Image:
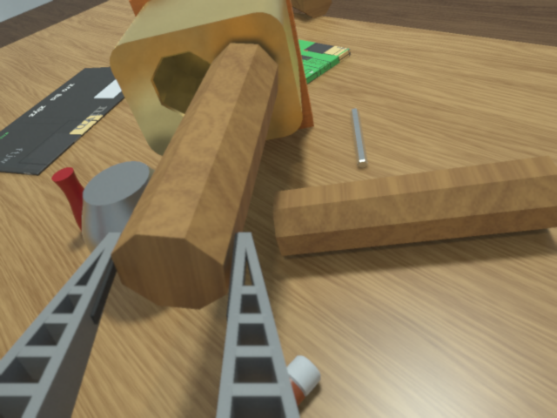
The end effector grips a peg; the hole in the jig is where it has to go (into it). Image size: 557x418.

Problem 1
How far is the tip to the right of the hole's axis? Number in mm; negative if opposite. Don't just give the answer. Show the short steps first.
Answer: Tip at [245, 75], hole at [187, 86]
Gap along the axis ≈ 3.3 mm
Pushed straight in, it lands at [246, 72]
Its miss has a component of 54.4 px to the right
Scale that way ≈ 1.96 px/mm
Offset = 54.4 / 1.96 = 27.8 mm
Answer: +27.8
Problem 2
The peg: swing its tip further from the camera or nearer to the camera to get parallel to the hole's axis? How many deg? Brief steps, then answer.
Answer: If it were straight, the peg would be seen about 25° from end-on
It's seen about 28° from end-on
Its tail end leans 28 - 25 = 3° further from the camera, so its tip points nearer to the camera
Answer: 3° further
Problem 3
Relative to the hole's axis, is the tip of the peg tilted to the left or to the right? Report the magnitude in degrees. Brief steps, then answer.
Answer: Tip at [245, 75]
50 mm back along its center line: [225, 128]
If it were straight, that would be at [239, 127]
The difference has a component of 13.0 px to the left
At about 2.36 px/mm, that's 13.0 / 2.36 = 5.5 mm
Its tail end leans asin(5.5 / 50) = 6° that way, so its tip points to the right
Answer: 6° right
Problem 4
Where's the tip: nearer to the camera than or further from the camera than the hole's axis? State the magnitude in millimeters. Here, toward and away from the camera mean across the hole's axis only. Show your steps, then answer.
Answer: Tip at [245, 75], hole at [187, 86]
Gap along the axis ≈ 3.3 mm
Pushed straight in, it lands at [246, 72]
Its miss has a component of 28.7 px nearer to the camera
Scale that way ≈ 1.77 px/mm
Offset = 28.7 / 1.77 = 16.2 mm
Answer: 16.2 mm nearer
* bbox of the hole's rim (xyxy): [154, 53, 220, 115]
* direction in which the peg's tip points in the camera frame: [0.12, -0.67, 0.73]
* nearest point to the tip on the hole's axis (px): [186, 89]
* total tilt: 7°
